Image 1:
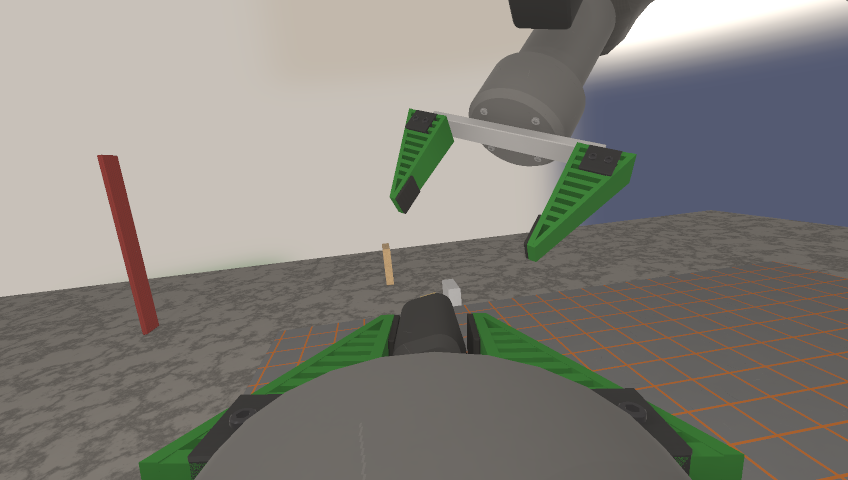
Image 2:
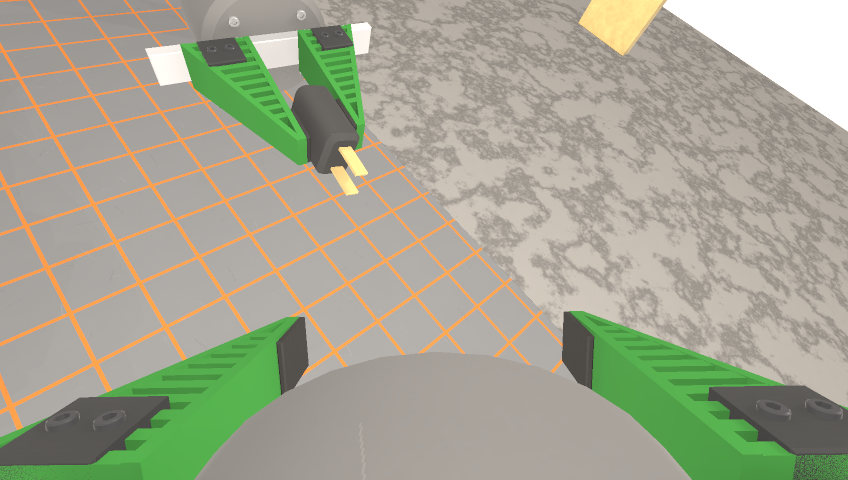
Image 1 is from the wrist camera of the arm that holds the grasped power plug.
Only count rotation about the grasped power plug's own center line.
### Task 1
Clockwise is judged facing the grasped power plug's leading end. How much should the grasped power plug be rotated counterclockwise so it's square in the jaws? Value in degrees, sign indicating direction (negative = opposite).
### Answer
16
